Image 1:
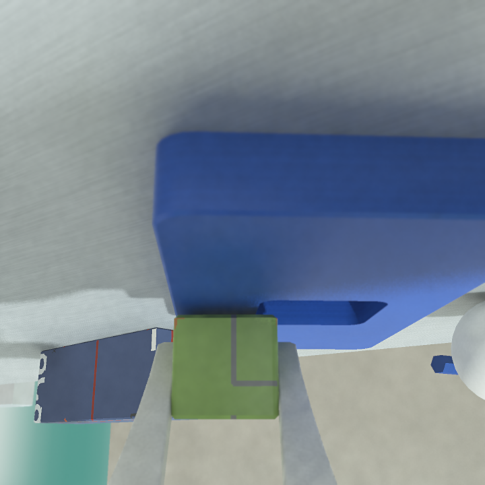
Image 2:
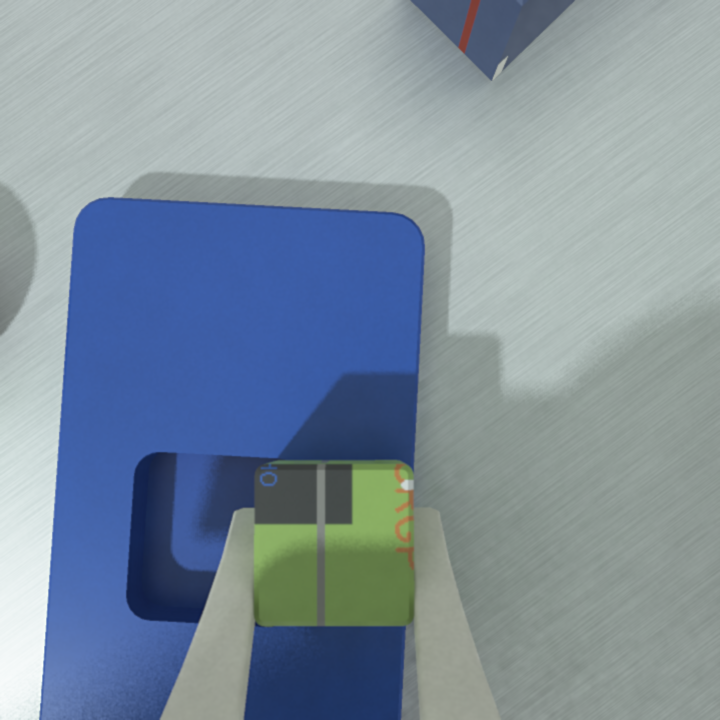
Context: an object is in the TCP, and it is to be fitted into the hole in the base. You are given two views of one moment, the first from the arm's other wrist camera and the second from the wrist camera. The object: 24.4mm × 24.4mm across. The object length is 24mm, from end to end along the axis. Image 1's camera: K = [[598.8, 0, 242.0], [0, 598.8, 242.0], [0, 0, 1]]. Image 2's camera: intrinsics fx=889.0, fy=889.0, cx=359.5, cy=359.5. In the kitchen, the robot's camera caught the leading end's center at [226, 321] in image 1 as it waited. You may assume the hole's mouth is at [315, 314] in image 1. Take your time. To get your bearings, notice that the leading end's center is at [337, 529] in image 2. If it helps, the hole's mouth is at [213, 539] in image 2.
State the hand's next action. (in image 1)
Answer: Tilt the object's rear end 2 deg to the near side, pivoting on its leading end. Twist it 3 deg clockwise, as seen from its rear end. Shift the object 22.5 mm right. Then guide it straight in.
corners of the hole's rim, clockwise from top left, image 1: [261, 299], [392, 301], [360, 325], [251, 324]
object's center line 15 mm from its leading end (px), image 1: [226, 382]
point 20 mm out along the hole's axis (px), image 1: [319, 396]
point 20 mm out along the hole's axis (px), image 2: [192, 558]
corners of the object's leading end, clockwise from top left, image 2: [274, 465], [401, 464], [401, 593], [273, 594]
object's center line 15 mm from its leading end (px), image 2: [335, 538]
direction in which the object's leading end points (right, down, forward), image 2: [0.00, 0.09, 1.00]
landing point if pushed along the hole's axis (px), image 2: [338, 527]
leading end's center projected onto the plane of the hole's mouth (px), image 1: [226, 315]
